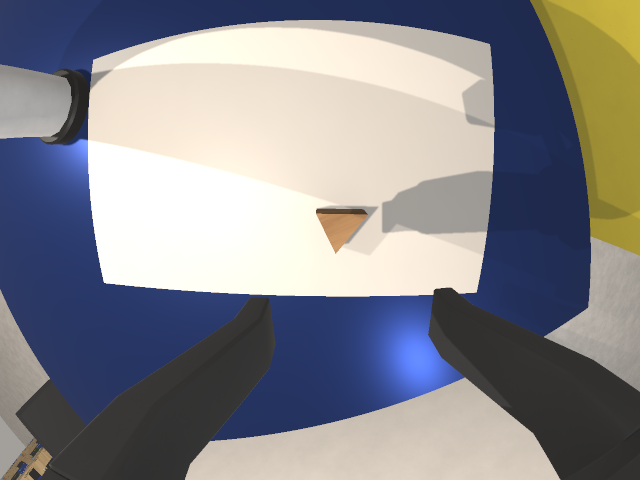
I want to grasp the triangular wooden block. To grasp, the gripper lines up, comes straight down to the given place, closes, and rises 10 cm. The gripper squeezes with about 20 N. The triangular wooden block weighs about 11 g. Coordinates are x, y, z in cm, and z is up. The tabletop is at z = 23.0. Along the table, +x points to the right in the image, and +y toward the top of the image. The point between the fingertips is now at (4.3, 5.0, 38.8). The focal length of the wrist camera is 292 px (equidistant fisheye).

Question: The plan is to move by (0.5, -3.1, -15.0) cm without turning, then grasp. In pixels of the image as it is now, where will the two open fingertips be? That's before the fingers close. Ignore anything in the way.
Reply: (305, 266) and (374, 263)

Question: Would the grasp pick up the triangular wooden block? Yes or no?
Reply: No

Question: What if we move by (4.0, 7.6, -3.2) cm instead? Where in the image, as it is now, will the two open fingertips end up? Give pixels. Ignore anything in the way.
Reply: (369, 127) and (491, 134)

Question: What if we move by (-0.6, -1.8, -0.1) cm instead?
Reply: (261, 356) and (409, 349)
